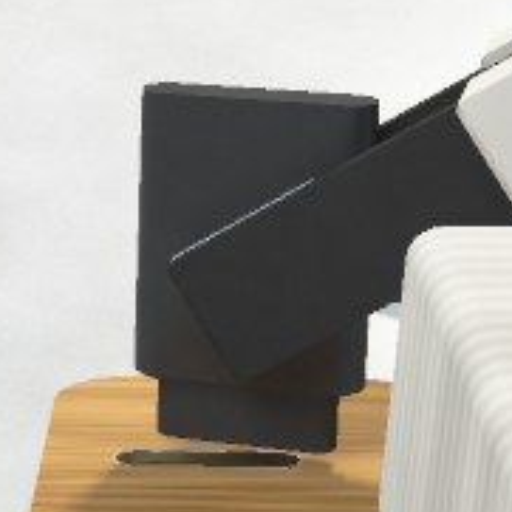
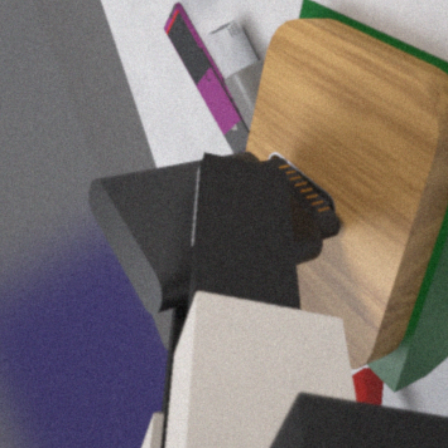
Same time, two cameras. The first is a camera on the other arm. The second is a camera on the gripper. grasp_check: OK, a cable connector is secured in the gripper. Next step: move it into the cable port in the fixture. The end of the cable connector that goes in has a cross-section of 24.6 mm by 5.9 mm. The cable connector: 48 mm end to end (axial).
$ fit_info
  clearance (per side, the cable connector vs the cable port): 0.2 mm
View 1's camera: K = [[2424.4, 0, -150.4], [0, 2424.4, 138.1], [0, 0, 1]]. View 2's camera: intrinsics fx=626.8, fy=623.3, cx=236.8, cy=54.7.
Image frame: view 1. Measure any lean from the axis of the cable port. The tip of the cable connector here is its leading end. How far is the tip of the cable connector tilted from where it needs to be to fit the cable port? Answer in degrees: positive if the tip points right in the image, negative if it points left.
-2°
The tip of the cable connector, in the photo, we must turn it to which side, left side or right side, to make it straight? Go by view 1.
right
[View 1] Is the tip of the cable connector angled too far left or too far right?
Too far left
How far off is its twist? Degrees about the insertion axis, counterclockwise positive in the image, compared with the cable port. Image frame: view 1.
-11
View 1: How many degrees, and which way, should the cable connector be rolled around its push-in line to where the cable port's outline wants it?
11° counterclockwise.
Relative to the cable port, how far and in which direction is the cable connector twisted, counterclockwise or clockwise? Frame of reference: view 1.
It's twisted 11° clockwise.
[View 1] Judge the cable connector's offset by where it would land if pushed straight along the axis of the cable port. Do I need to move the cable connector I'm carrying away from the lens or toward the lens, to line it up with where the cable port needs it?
I need to move it toward the lens.
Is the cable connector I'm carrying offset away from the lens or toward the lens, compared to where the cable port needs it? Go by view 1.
It's offset away from the lens.
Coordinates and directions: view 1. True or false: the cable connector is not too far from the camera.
False
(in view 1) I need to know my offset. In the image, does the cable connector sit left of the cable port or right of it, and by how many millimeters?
Right of it, 5 mm
